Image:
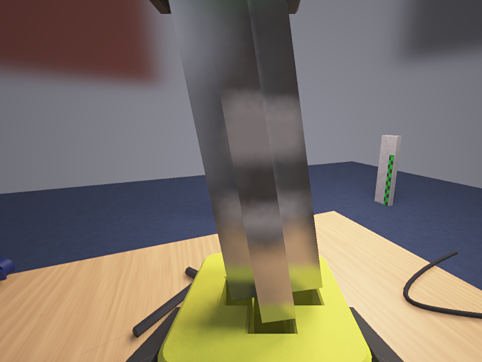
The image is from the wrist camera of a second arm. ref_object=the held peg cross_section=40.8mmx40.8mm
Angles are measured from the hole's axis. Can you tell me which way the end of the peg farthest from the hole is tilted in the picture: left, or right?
Left
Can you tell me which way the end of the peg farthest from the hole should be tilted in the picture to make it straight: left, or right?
Right
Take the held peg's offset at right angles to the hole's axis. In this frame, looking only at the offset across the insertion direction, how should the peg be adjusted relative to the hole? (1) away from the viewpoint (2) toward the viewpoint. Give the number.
1
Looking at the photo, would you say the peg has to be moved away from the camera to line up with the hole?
Yes
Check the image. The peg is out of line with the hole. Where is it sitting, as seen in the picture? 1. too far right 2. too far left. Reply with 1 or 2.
1
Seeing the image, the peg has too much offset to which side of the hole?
The right
